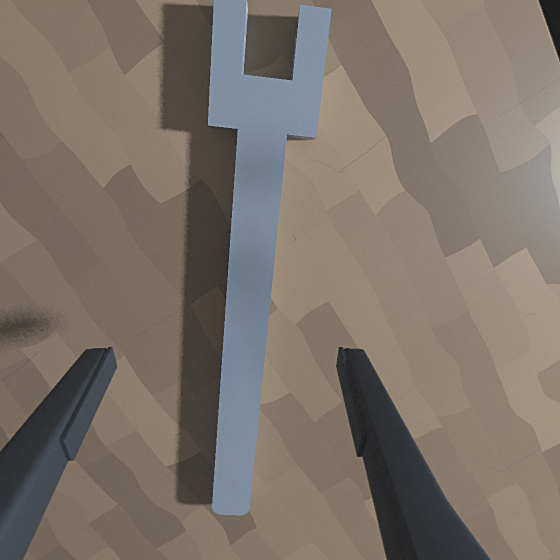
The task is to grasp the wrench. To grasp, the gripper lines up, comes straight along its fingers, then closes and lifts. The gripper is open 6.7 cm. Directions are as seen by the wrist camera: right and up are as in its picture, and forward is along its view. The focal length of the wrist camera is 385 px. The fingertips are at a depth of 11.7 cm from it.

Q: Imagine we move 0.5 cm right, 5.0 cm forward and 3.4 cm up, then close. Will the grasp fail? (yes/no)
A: no

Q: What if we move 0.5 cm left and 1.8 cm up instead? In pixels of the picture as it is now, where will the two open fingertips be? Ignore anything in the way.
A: (99, 297) and (321, 298)

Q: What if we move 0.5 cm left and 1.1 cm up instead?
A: (99, 318) and (321, 319)

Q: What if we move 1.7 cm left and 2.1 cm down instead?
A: (57, 427) and (280, 425)

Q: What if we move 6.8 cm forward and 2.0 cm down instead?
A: (176, 370) and (316, 370)

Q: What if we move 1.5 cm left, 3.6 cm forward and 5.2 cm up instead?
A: (115, 207) and (285, 210)

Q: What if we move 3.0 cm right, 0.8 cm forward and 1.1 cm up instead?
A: (220, 317) and (425, 318)
